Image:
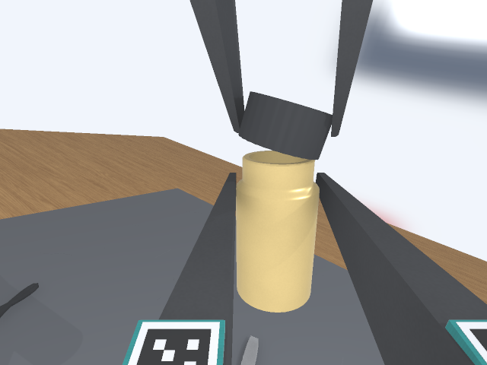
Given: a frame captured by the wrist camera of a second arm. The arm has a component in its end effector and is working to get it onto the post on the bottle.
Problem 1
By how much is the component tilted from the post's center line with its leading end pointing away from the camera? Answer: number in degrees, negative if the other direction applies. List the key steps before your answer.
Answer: If it were straight, the component would be seen about 81° from end-on
It's seen about 83° from end-on
Its back end leans 83 - 81 = 2° farther from the camera, so its leading end points closer to the camera
Final answer: -2
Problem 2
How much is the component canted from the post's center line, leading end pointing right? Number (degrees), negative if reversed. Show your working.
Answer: Leading end at (278, 146)
20 mm back along its center line: (291, 105)
If it were straight, that would be at (279, 103)
The difference has a component of 11.5 px right
At about 2.14 px/mm, that's 11.5 / 2.14 = 5.4 mm
Its back end leans asin(5.4 / 20) = 16° that way, so its leading end points left
Final answer: -16
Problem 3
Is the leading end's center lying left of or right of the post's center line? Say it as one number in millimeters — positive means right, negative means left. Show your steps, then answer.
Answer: Leading end at (278, 146), post at (278, 156)
Gap along the axis ≈ 5.8 mm
Pushed straight on, it lands at (277, 157)
Its miss has a component of 0.3 px left
Scale that way ≈ 2.0 px/mm
Offset = 0.3 / 2.0 = 0.2 mm
Final answer: -0.2
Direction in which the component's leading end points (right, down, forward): [-0.27, 0.92, 0.29]
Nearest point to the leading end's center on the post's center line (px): (278, 145)
